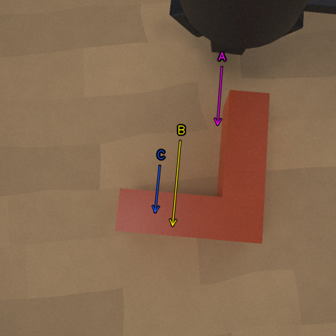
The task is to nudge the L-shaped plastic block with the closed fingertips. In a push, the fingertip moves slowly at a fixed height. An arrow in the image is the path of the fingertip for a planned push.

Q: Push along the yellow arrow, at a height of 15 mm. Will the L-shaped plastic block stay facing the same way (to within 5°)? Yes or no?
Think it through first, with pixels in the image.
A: The push goes from (180, 140) to (172, 225).
In the image, it goes mostly down.
The center of mass is at (212, 185).
The push's line passes left of the center of mass.
Pushing down, left of the center of mass, turns it counterclockwise.
Answer: No
